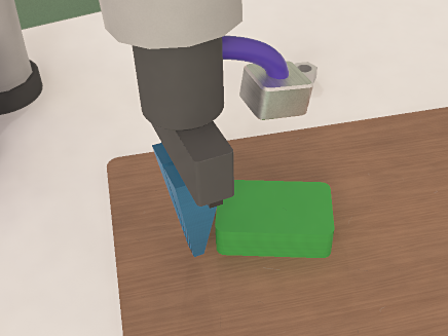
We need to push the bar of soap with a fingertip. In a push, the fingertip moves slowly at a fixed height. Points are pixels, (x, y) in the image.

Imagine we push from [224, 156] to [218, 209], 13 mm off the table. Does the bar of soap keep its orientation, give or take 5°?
No

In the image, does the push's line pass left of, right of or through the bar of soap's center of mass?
Left of it

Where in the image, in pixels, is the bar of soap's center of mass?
[274, 217]
